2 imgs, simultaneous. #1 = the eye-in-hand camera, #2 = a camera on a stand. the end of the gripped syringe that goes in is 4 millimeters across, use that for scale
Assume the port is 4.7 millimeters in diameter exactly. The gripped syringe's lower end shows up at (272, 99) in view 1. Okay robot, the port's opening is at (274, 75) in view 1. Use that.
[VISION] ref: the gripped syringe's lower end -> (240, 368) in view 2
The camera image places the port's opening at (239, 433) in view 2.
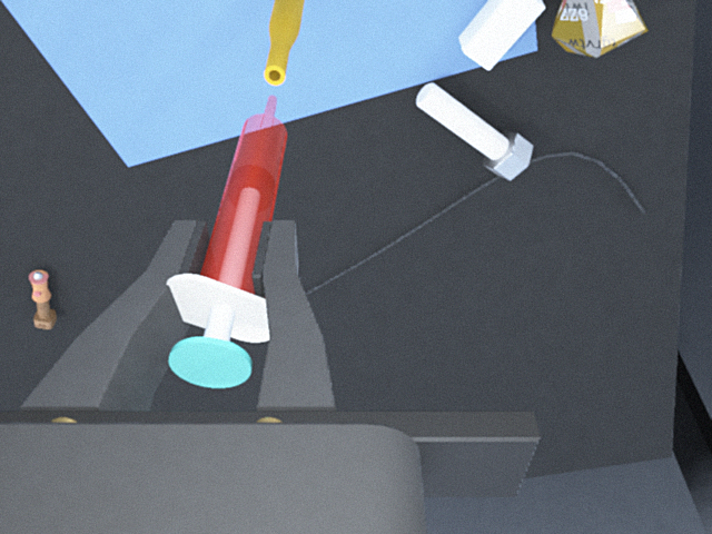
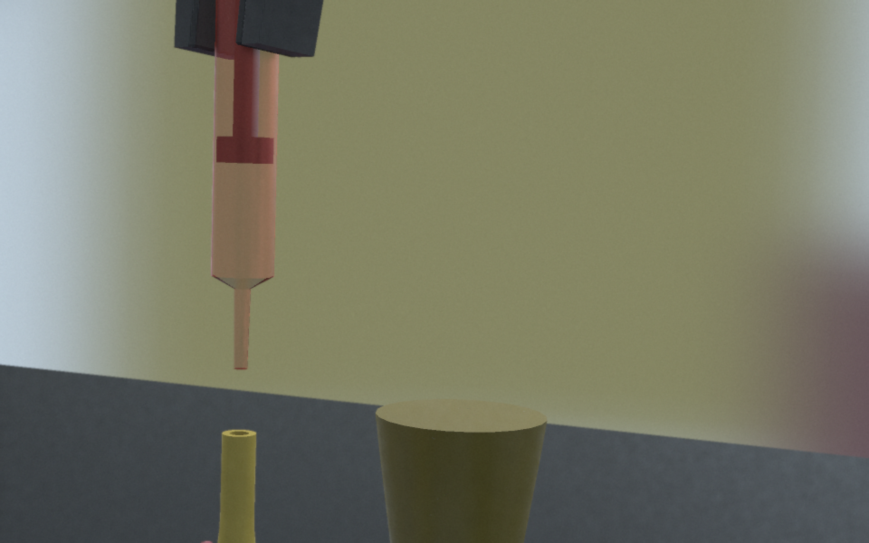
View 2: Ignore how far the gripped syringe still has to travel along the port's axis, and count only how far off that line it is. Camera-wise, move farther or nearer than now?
Farther
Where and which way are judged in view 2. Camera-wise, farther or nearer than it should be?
Nearer
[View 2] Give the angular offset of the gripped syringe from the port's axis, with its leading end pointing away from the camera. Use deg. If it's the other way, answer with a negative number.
-1
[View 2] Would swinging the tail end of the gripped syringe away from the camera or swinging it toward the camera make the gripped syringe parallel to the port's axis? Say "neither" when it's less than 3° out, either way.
neither
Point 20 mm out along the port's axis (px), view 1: (268, 103)
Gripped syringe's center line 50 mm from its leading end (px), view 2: (244, 157)
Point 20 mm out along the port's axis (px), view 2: (241, 350)
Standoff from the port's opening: 15.7 mm
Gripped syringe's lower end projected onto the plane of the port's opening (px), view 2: (239, 434)
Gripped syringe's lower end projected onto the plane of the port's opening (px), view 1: (277, 77)
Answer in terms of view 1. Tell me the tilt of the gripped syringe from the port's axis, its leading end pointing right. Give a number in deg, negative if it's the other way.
1
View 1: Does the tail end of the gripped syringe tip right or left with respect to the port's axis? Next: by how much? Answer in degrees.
Left, 1°
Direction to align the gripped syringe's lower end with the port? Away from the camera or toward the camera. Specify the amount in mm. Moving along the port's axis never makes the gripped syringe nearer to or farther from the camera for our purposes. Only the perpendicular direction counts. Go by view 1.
Toward, 0.5 mm
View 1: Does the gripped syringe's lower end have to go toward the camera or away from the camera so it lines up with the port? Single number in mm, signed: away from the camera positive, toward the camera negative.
-0.5
